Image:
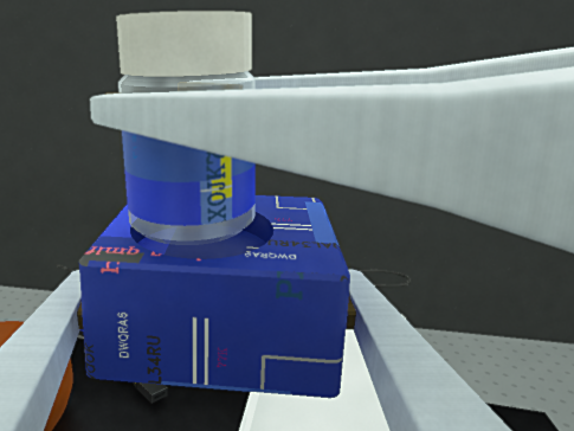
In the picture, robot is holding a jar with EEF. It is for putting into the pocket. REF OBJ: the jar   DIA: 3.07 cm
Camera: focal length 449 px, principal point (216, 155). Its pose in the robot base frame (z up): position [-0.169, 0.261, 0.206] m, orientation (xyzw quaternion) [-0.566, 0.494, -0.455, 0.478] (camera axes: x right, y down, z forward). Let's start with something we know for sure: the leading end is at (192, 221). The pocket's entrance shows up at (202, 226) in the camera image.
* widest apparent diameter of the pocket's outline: 143 px
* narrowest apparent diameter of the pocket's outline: 57 px
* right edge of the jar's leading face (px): (246, 219)
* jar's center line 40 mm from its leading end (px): (186, 55)
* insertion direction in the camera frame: [-0.01, 0.97, 0.24]
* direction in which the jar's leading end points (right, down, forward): [0.02, 0.97, 0.25]
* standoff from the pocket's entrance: 3.2 mm
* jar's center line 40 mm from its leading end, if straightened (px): (192, 54)
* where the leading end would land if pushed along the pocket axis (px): (192, 233)
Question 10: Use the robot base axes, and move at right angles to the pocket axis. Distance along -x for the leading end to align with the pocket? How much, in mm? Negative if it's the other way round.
-4.6
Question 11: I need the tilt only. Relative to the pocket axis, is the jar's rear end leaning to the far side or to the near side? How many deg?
near side, 1°
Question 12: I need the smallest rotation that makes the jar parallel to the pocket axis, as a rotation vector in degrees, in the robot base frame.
[2, 1, 0]
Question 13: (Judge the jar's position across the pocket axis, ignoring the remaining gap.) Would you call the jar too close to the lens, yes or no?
Yes
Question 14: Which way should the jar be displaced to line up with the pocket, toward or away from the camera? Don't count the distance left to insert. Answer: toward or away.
away
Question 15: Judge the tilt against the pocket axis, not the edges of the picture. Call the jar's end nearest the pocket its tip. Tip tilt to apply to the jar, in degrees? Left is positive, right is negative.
+2°
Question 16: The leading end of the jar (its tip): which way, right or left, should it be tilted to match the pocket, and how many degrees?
Left, 2°
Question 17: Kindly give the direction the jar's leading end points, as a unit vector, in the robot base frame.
[0.13, -0.05, -0.99]
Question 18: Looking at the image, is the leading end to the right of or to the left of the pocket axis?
left
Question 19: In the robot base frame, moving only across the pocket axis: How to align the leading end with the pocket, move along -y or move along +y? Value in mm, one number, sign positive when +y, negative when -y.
-1.8
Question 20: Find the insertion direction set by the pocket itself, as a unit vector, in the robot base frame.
[0.11, -0.02, -0.99]
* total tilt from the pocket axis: 2°
